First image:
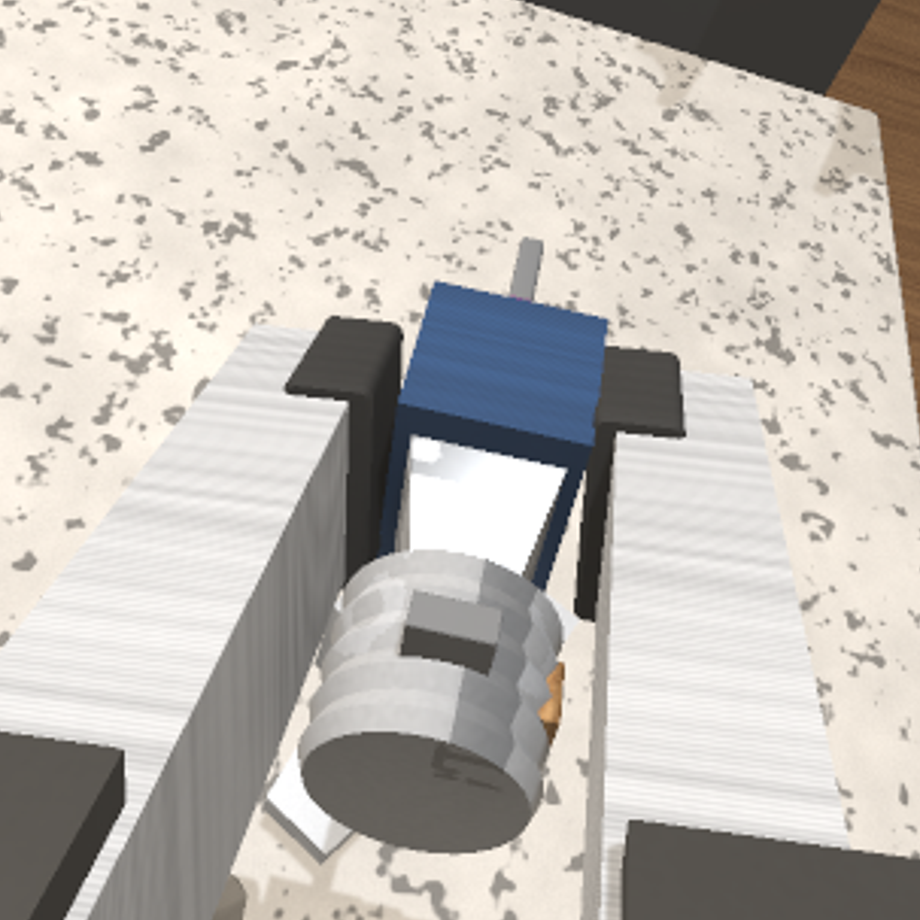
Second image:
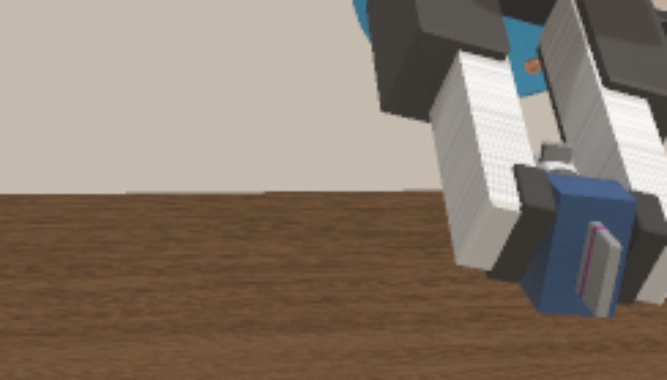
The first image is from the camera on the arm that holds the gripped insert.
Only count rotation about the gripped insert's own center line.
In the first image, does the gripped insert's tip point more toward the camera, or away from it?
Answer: Away

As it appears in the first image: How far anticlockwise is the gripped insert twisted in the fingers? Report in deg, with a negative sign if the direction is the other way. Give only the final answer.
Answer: -7

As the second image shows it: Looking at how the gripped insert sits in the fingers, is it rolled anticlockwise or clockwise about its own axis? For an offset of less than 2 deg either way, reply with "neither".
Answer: Anticlockwise
